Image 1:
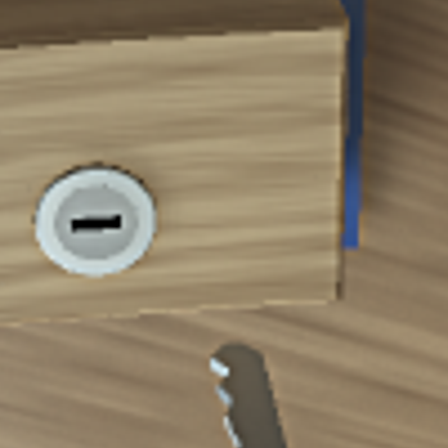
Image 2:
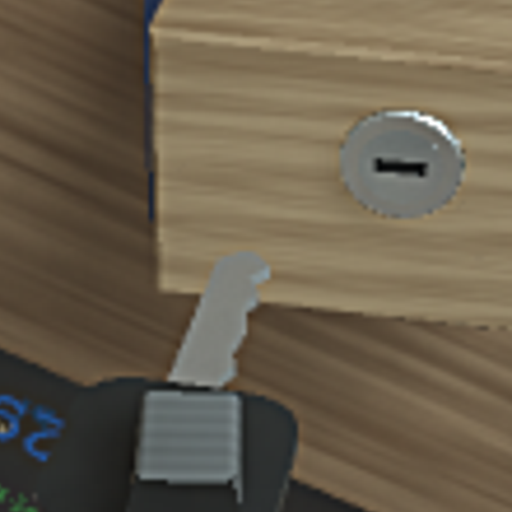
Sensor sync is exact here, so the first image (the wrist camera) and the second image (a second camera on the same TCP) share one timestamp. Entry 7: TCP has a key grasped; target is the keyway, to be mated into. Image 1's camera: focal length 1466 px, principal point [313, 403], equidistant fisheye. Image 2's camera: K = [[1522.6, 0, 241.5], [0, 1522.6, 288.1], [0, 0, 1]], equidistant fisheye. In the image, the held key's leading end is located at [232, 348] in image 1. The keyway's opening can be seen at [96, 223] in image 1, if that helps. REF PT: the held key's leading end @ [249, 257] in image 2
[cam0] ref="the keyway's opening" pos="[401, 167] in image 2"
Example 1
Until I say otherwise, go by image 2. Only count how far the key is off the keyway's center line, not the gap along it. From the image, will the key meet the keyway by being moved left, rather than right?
No

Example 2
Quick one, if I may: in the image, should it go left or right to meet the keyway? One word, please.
right

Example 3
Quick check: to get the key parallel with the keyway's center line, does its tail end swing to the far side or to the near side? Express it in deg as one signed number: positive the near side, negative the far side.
-3

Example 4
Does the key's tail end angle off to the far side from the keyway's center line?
no
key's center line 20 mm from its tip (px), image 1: [252, 434]
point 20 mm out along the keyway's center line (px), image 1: [98, 285]
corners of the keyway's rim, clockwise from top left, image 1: [70, 219], [121, 215], [121, 228], [71, 231]
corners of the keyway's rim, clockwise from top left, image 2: [375, 158], [427, 164], [426, 176], [375, 171]
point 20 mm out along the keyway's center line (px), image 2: [389, 237]
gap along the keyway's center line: 0.0342 m
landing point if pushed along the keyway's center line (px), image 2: [284, 135]
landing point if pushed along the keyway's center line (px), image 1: [212, 235]

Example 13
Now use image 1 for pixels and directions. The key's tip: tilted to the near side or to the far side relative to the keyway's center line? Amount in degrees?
near side, 3°

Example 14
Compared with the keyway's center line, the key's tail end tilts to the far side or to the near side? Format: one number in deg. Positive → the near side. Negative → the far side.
-3
